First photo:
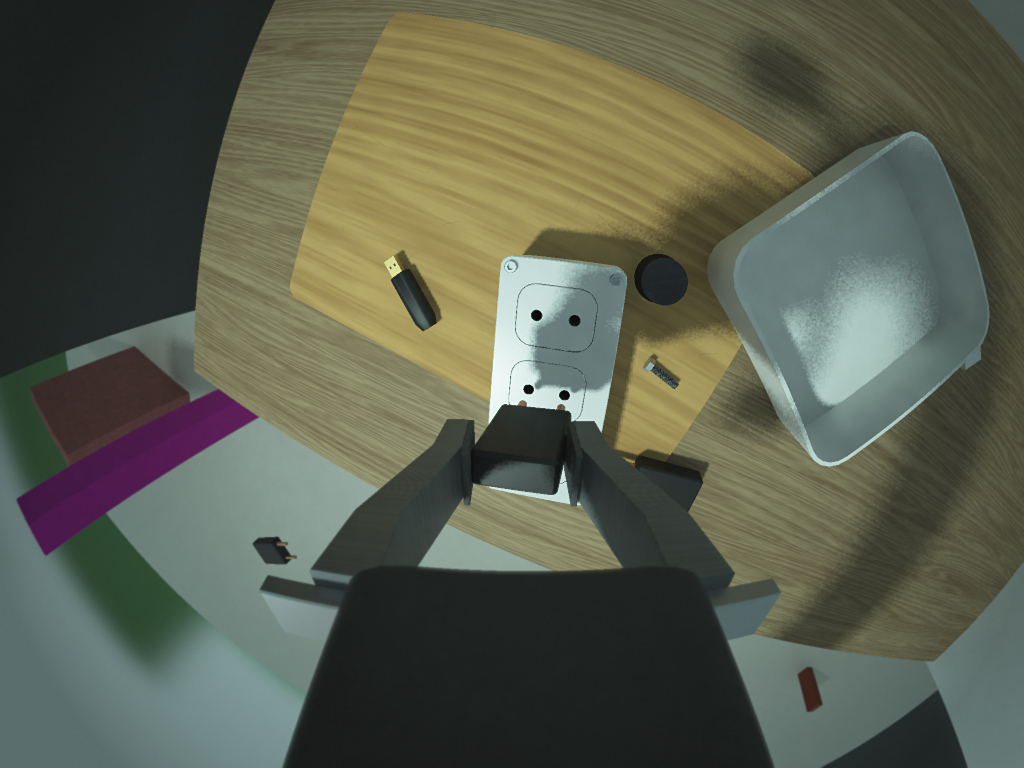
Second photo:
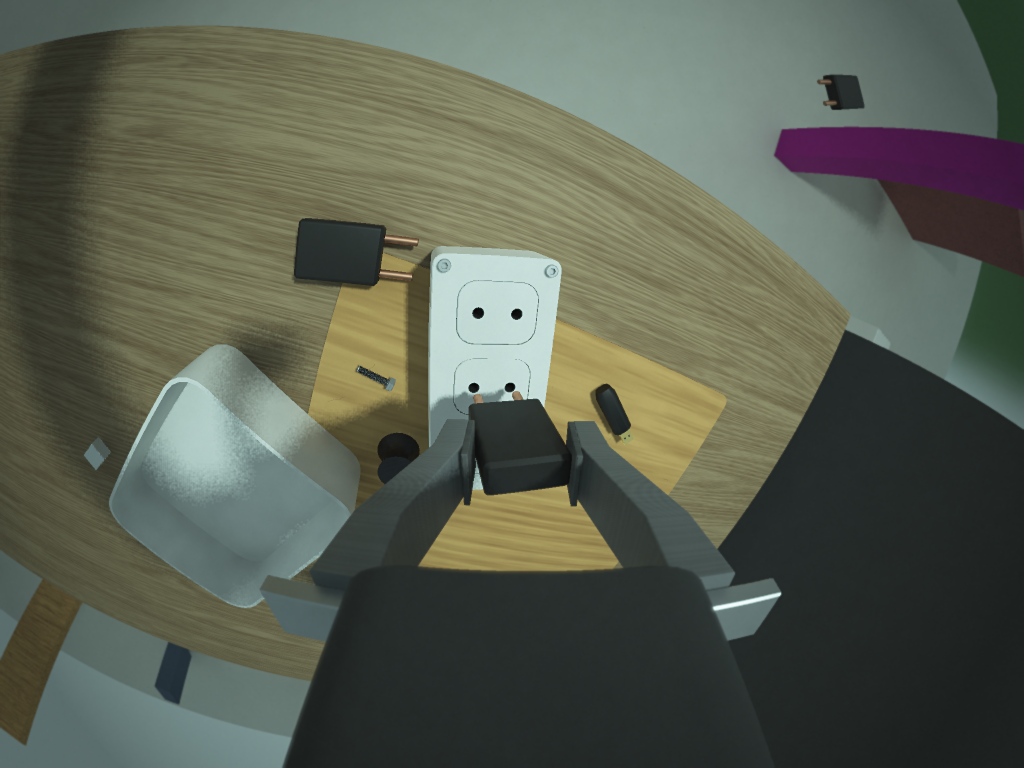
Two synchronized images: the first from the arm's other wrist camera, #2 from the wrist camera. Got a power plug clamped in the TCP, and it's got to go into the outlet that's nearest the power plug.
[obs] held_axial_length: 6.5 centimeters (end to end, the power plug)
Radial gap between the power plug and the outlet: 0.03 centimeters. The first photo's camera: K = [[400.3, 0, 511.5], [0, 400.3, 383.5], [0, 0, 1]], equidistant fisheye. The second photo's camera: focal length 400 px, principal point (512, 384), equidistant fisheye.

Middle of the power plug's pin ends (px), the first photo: (542, 405)
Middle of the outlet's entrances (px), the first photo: (546, 392)
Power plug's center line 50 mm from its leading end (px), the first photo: (521, 454)
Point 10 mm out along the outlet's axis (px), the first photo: (543, 399)
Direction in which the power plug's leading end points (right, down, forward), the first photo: [0.22, -0.32, 0.92]
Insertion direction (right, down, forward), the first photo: [0.22, -0.32, 0.92]
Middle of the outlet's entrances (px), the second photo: (492, 387)
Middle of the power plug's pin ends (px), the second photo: (496, 395)
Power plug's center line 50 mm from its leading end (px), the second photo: (520, 454)
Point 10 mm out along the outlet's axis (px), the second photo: (495, 396)
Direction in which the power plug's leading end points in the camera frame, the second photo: [-0.21, -0.41, 0.89]
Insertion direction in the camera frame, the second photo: [-0.21, -0.41, 0.89]
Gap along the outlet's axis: 13.7 mm
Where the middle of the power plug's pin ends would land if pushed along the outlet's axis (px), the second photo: (492, 384)
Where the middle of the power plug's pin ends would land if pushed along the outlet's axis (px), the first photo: (546, 396)

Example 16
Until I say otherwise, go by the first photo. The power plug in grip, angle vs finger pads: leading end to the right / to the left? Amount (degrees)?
Right, 12.5 degrees

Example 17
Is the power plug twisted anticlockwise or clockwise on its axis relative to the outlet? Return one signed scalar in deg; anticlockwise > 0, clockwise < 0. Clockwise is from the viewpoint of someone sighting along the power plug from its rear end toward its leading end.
+4.0
